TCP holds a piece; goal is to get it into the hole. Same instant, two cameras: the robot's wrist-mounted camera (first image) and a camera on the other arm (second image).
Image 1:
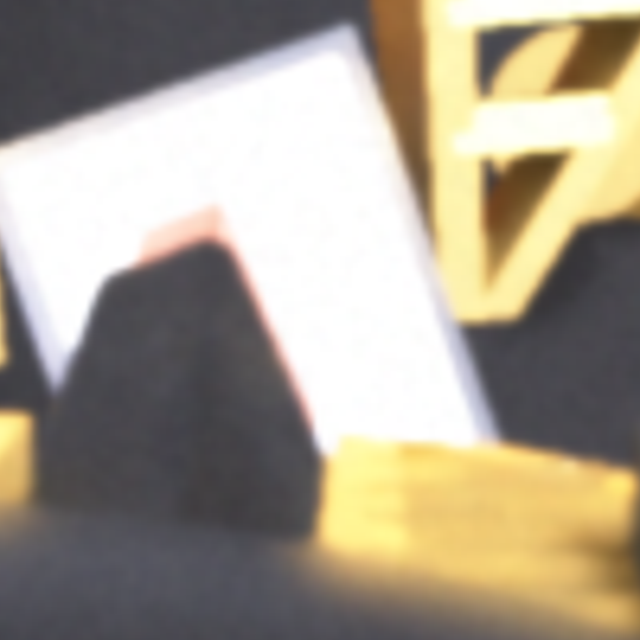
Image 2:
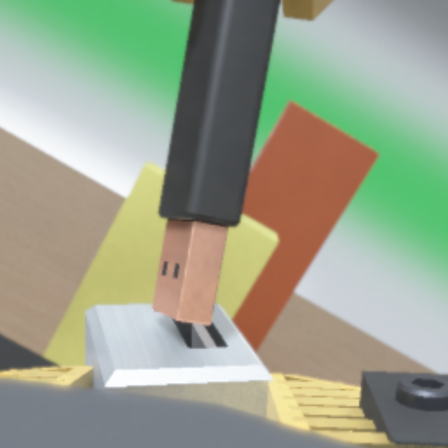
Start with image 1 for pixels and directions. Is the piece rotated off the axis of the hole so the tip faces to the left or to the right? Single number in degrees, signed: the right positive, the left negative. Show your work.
Tip at (231, 321)
20 mm back along its center line: (207, 454)
If it were straight, that would be at (254, 319)
The difference has a component of 45.8 px to the left
At about 23.9 px/mm, that's 45.8 / 23.9 = 1.9 mm
Its back end leans asin(1.9 / 20) = 5° that way, so its tip points to the right
Final answer: +5
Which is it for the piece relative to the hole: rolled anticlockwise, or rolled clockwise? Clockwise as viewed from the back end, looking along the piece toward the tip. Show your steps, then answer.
Across its tip, its midline runs from (188, 339) to (274, 303)
Matched to the hole, that would run from (187, 336) to (275, 307)
So it's rolled about 4° anticlockwise
Final answer: anticlockwise
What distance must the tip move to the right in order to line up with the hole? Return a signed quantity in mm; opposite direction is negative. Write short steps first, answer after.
Tip at (231, 321), hole at (186, 379)
Gap along the axis ≈ 2.5 mm
Pushed straight in, it lands at (228, 321)
Its miss has a component of 42.5 px to the right
Scale that way ≈ 20.51 px/mm
Offset = 42.5 / 20.51 = 2.1 mm
Final answer: -2.1
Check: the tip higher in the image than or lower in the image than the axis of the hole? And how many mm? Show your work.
Tip at (231, 321), hole at (186, 379)
Gap along the axis ≈ 2.5 mm
Pushed straight in, it lands at (228, 321)
Its miss has a component of 57.6 px toward the top of the picture
Scale that way ≈ 20.53 px/mm
Offset = 57.6 / 20.53 = 2.8 mm
Final answer: higher, 2.8 mm
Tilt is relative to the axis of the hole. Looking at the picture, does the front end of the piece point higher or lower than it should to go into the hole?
higher
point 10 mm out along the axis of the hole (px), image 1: (193, 382)
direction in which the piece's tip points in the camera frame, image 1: [0.08, -0.32, 0.95]
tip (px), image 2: (179, 317)
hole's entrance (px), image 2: (198, 330)
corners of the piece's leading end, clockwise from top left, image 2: (150, 310), (183, 315), (211, 326), (176, 320)
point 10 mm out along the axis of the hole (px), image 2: (201, 255)
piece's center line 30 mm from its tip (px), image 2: (222, 73)
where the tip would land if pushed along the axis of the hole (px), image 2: (179, 336)
